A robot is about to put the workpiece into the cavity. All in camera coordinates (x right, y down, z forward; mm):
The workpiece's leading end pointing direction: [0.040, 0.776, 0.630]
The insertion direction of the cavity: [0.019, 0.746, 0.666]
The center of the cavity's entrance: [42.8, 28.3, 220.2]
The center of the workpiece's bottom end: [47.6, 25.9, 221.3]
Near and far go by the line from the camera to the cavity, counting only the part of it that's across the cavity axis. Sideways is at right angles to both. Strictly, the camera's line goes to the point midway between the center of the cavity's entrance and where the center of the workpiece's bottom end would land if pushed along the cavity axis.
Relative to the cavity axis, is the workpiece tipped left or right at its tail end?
left
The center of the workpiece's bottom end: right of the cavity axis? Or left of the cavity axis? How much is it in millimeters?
right, 4 mm
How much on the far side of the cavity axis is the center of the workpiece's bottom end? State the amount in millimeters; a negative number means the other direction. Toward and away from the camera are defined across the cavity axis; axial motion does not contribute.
4
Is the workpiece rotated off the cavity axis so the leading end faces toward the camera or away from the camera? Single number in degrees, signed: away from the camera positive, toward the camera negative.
-2
